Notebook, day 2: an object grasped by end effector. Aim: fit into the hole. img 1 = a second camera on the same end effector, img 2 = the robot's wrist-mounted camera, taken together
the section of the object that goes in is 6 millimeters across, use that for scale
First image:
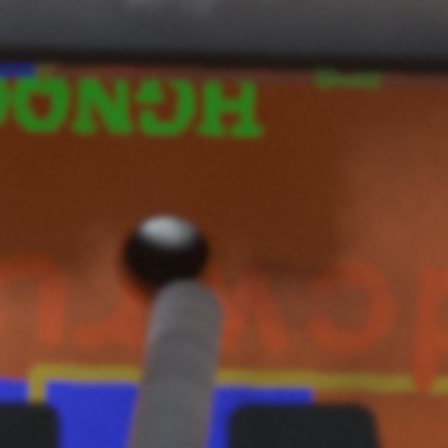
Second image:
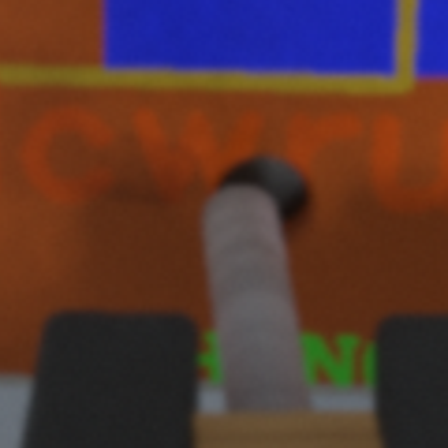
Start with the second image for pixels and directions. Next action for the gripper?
Swing the object's rear end 5° left, pivoting on its tip. Move the object 2 mm right and 2 mm away from the camera. Then slide it straight in.
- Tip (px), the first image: (188, 314)
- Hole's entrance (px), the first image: (167, 263)
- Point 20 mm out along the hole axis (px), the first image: (169, 373)
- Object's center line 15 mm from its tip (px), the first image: (174, 399)
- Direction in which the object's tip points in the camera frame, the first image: [0.12, -0.31, 0.94]
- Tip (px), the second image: (239, 219)
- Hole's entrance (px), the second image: (262, 203)
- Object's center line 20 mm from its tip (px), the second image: (259, 348)
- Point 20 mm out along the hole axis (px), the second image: (260, 324)
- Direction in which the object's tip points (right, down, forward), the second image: [-0.05, -0.32, 0.95]
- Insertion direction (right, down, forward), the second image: [0.03, -0.32, 0.95]
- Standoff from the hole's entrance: 6 mm
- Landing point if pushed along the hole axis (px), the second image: (241, 184)
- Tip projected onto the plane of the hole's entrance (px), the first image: (187, 281)
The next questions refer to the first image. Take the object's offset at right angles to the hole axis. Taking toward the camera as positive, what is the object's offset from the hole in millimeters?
-2 mm
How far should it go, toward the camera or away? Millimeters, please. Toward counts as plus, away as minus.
+2 mm
